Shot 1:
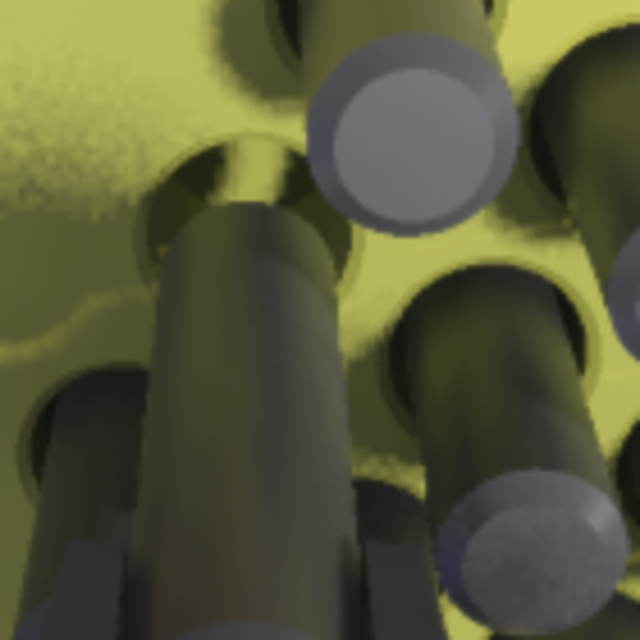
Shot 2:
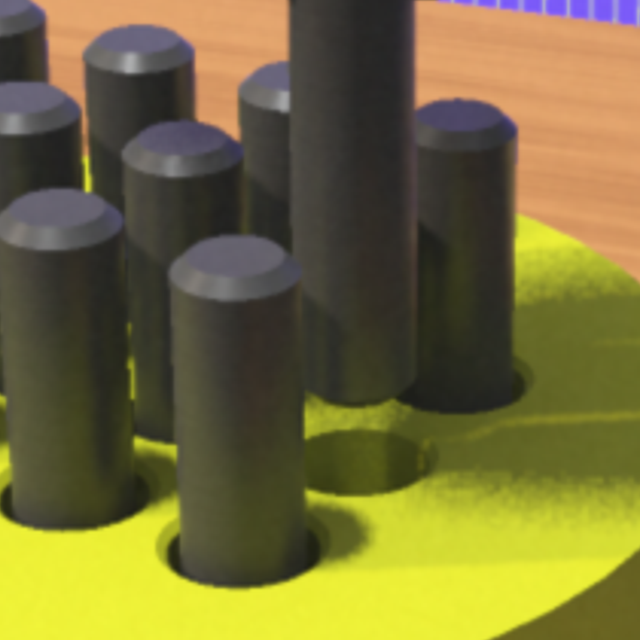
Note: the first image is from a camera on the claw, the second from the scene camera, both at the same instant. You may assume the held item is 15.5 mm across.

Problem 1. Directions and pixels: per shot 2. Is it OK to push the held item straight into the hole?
Yes. It's lined up and straight, so push it straight in.
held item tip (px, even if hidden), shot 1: [247, 275]
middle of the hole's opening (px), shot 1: [249, 242]
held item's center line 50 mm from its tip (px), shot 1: [245, 564]
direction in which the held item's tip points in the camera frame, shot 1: [0.00, -0.49, 0.87]
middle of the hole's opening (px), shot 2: [356, 455]
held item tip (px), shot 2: [355, 387]
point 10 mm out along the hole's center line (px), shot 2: [355, 388]
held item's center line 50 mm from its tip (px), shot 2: [352, 18]
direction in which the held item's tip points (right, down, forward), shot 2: [-0.03, 0.90, 0.44]
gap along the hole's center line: 10.7 mm
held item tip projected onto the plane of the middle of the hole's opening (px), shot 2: [356, 460]
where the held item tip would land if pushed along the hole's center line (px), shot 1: [248, 230]
